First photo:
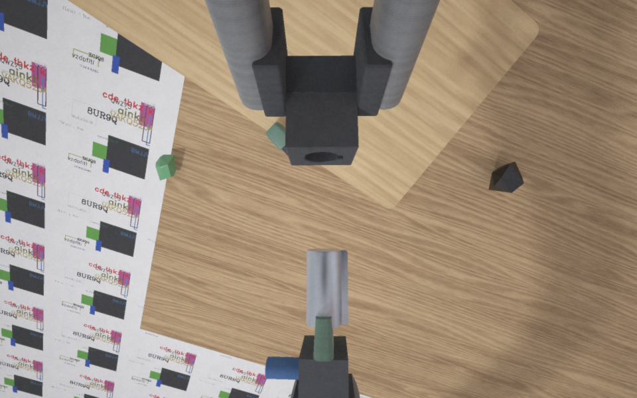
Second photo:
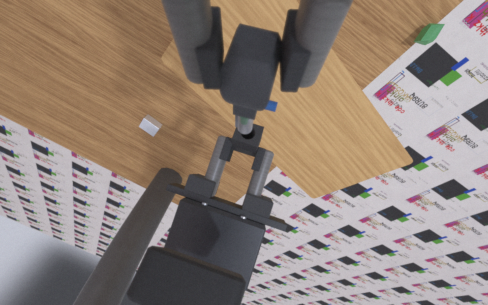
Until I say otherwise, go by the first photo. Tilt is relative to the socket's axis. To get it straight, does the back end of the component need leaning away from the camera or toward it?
Toward the camera
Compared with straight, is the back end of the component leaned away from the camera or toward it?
Away from the camera
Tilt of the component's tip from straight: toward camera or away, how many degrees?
Toward, 5°
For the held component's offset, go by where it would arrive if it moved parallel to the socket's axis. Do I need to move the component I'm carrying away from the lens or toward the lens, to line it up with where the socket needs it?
I need to move it away from the lens.
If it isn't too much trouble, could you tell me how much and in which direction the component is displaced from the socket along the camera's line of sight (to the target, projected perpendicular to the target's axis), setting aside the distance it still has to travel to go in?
9 mm toward the camera
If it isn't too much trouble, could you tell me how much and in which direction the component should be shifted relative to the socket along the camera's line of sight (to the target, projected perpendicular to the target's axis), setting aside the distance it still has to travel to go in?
9 mm away from the camera
